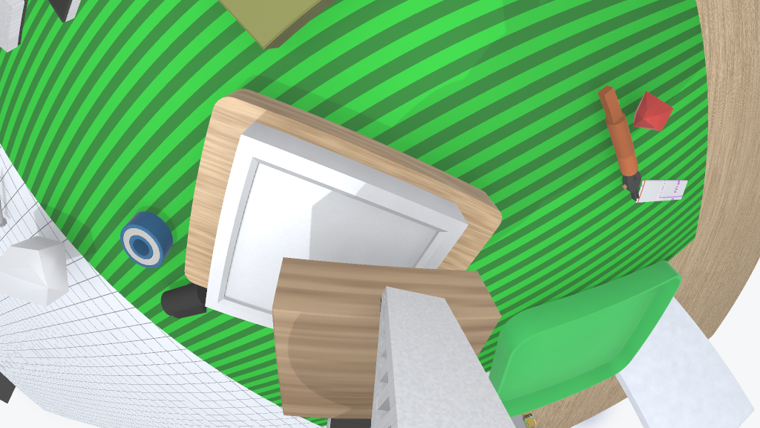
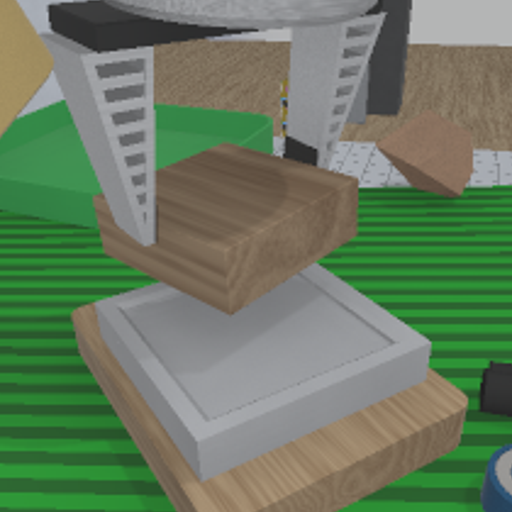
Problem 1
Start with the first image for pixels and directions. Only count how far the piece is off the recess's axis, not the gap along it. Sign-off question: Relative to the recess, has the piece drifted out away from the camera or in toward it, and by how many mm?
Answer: Out away from the camera, 12.2 mm

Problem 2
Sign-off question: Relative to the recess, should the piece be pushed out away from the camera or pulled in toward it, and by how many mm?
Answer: In toward the camera, 12.2 mm

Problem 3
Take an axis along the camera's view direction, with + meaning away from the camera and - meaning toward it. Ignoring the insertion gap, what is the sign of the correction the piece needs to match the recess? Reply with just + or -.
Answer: -

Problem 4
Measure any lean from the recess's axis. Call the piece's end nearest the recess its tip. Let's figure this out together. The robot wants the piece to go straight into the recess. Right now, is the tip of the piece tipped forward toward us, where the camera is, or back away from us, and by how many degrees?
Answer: Back away from us, 2 degrees.

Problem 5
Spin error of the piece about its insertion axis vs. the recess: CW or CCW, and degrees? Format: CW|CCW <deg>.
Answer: CCW 16

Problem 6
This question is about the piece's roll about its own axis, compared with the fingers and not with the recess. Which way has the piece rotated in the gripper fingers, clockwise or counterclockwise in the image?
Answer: Counterclockwise

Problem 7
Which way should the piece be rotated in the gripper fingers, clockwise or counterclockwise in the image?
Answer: Clockwise

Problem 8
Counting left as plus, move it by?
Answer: 17.7 mm
